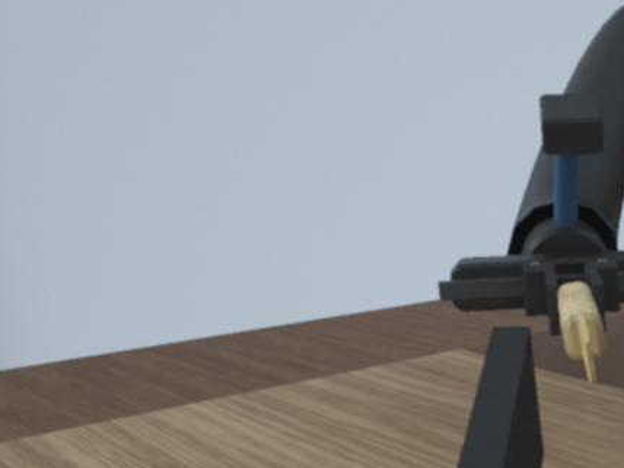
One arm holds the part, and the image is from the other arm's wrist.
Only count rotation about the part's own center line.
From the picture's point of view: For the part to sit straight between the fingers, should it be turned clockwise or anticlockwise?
clockwise
